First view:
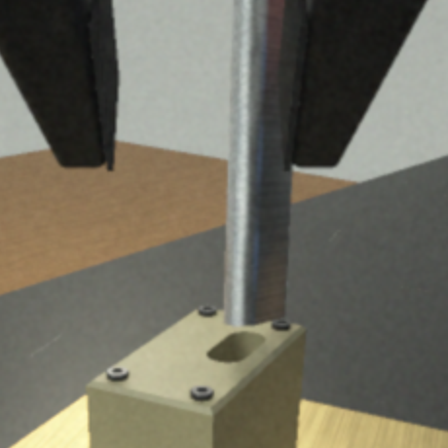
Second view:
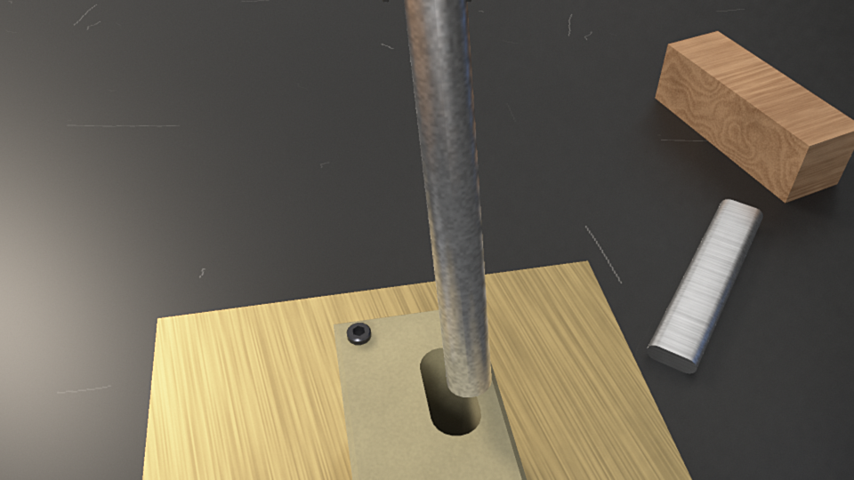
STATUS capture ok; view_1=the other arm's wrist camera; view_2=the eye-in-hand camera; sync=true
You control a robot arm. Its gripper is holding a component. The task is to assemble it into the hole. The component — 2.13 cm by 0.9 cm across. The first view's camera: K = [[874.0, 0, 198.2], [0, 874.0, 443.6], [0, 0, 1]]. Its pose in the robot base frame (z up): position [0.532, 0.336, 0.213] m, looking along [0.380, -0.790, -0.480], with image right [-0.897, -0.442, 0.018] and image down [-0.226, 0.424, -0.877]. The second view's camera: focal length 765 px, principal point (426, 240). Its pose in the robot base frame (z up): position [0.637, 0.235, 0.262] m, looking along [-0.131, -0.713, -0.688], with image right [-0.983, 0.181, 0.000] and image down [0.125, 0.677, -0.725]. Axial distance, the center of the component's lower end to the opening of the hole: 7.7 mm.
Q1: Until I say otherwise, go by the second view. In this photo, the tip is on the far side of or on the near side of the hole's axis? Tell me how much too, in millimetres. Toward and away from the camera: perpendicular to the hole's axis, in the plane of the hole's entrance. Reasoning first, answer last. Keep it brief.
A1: The second view: tip at (468, 358), hole at (449, 389)
The first view: tip at (254, 319), hole at (236, 346)
Let g be the gap along the axis, d the offset away from the second view's camera, and s the offset to the right in the second view
s ≈ 3.6 mm
In the second view it looks 6.5 mm out along the axis: 0.58 g + 0.81 d - 0.02 s = 6.5
In the first view it looks 7.1 mm out along the axis: 0.93 g + 0.3 d - 0.23 s = 7.1
Solving: g = 7.7 mm, d = 2.6 mm
Answer: 2.6 mm to the far side
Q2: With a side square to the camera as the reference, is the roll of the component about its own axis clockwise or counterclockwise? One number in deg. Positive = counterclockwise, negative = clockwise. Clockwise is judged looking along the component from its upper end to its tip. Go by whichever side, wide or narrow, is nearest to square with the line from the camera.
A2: -1
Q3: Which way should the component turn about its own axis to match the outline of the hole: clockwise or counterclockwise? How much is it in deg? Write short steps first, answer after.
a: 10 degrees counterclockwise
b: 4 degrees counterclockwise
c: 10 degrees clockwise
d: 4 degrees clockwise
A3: Across its tip, its midline runs from (446, 360) to (489, 357)
Matched to the hole, that would run from (446, 363) to (489, 354)
So it's rolled about 10° clockwise
Answer: a
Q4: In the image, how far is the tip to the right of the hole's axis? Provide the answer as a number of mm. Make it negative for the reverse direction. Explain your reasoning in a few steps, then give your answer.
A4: Tip at (468, 358), hole at (449, 389)
Gap along the axis ≈ 7.7 mm
Pushed straight in, it lands at (466, 381)
Its miss has a component of 16.6 px right
Scale that way ≈ 4.67 px/mm
Offset = 16.6 / 4.67 = 3.6 mm
Answer: +3.6
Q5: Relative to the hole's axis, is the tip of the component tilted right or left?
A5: right
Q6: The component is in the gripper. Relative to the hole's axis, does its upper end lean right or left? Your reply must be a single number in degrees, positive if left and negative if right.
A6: +6
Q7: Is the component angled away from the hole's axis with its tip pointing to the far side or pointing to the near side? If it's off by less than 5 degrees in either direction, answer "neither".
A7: near side
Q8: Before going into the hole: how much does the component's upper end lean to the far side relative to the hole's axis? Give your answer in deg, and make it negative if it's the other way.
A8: +7
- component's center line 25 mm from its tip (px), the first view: (259, 218)
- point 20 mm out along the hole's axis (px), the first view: (239, 271)
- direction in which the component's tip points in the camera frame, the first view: [-0.02, 0.94, 0.33]
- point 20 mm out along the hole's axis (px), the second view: (451, 329)
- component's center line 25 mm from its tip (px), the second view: (459, 264)
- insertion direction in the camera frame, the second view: [0.00, 0.73, 0.69]
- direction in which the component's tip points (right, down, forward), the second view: [0.09, 0.81, 0.58]
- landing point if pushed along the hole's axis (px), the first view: (253, 347)
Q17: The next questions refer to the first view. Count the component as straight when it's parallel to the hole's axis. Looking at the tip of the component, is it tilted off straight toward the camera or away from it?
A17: Toward
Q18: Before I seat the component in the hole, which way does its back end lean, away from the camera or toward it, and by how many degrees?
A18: Away from the camera, by 9 degrees.
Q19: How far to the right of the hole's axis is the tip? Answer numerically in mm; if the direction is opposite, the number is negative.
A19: +4.4
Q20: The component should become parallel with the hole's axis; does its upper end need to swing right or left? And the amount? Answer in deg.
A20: 0 degrees
